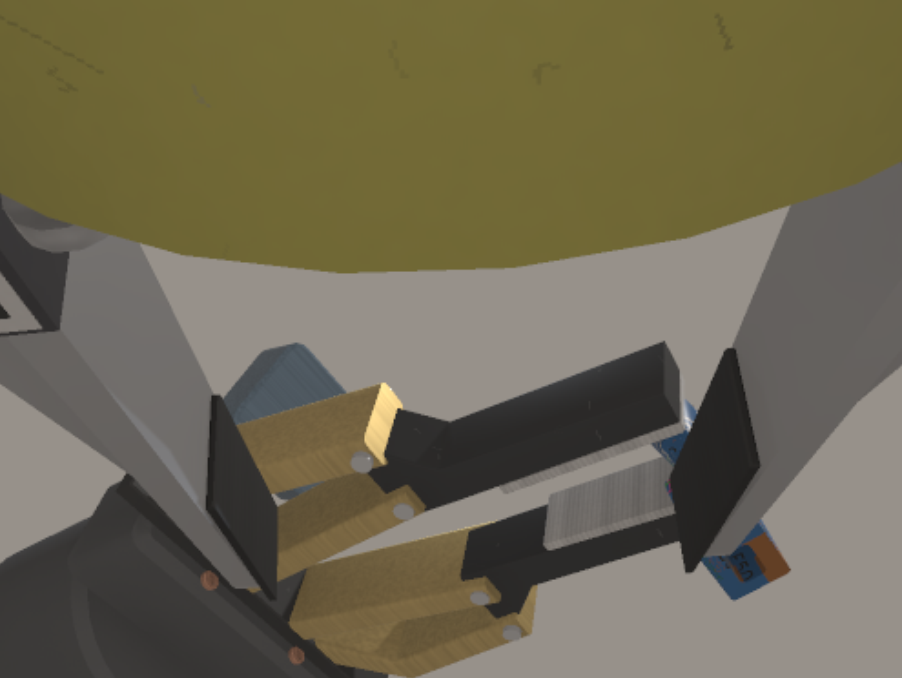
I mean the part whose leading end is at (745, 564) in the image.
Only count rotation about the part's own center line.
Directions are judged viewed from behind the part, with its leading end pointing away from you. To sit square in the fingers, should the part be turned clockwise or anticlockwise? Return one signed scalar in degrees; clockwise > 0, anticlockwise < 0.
-5
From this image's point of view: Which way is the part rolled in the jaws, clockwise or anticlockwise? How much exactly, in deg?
5° anticlockwise
